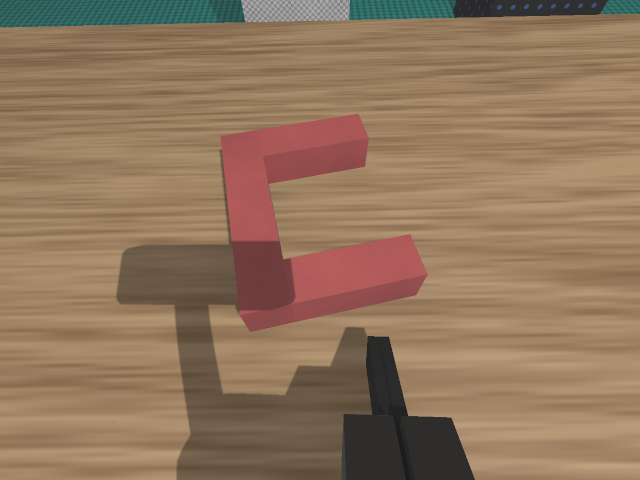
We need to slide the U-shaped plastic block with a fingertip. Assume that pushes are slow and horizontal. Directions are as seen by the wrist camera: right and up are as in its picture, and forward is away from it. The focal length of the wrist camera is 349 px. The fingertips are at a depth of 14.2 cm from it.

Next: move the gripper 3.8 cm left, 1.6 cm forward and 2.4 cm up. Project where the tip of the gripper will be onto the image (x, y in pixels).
(286, 284)

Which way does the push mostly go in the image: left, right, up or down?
left

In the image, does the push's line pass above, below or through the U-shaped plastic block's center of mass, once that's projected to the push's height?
Below it

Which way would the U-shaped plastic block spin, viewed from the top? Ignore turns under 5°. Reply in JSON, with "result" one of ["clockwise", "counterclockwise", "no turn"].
{"result": "clockwise"}

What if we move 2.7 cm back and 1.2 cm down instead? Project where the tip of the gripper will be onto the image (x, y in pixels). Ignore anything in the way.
(390, 409)

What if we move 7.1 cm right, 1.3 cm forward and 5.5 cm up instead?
(531, 215)
